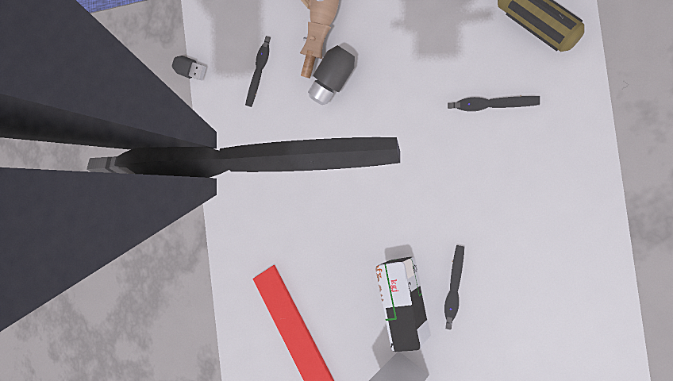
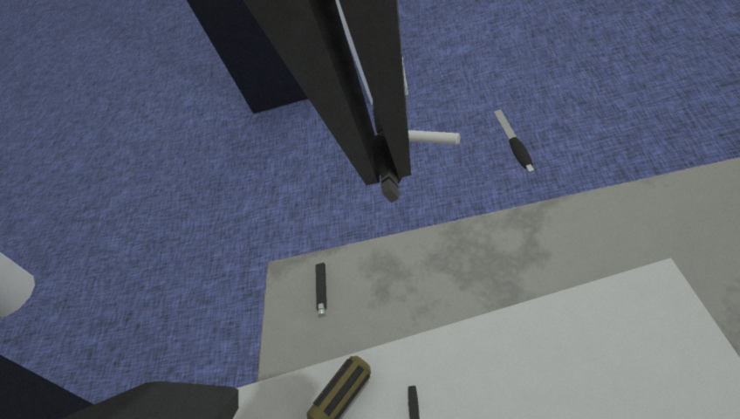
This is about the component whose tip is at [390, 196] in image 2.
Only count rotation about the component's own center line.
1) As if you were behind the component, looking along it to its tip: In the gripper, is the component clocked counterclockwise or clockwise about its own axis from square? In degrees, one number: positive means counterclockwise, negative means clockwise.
-22
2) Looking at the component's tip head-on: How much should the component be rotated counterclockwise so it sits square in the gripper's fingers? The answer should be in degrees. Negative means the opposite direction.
-22
